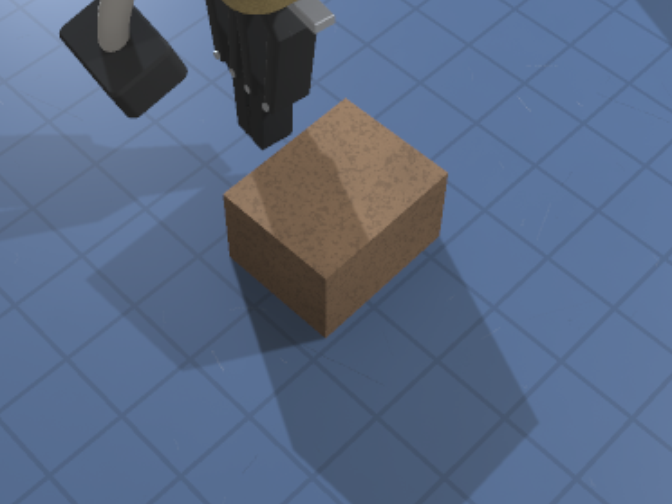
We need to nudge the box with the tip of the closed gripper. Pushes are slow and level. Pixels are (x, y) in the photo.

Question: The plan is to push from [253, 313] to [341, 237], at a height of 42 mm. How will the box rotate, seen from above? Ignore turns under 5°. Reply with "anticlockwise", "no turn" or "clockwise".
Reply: anticlockwise
